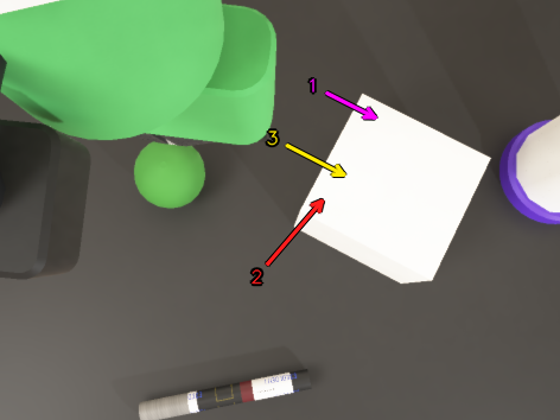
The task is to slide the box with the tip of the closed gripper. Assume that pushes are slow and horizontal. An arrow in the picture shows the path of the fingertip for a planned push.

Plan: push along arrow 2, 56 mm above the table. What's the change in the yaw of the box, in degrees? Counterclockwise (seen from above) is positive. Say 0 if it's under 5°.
-13
